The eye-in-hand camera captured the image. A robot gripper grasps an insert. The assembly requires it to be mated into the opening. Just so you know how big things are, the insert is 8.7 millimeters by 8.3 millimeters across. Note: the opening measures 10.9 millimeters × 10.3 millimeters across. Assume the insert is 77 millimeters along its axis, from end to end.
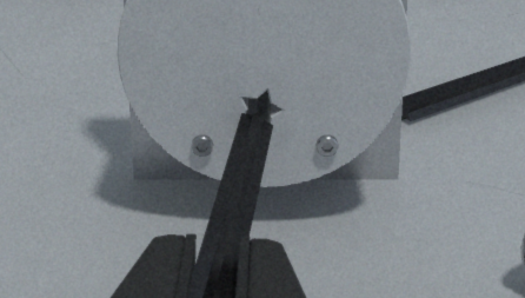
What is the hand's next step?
Swing the insert's back end 5° right, pivoting on its tip. Turn it 3° counterclockwise, as seen from its back end. Move the insert 1.0 mm right and 3.6 mm towards the camera. Then push it straight in.

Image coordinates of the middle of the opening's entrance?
(260, 110)

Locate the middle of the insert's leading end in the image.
(255, 123)

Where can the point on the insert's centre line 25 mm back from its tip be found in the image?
(243, 170)

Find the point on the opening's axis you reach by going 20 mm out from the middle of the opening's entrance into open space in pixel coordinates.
(258, 145)

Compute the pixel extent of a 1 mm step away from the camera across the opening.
3.6

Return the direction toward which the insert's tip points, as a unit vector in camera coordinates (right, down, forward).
[0.08, -0.32, 0.94]

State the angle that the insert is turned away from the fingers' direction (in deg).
5

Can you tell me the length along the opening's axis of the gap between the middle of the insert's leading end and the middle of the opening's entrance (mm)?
0.5

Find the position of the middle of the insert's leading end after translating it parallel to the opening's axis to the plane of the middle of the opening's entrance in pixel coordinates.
(255, 122)
